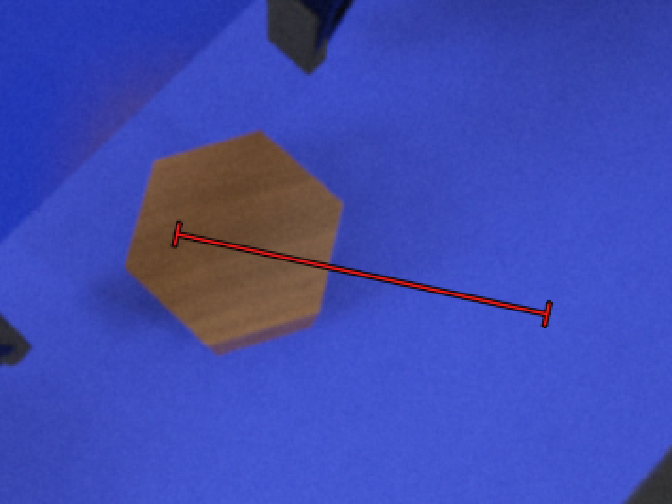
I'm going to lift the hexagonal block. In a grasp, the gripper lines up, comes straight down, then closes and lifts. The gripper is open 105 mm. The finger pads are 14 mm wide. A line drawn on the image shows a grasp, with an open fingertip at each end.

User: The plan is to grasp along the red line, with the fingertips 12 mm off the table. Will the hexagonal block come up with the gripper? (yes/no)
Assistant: no
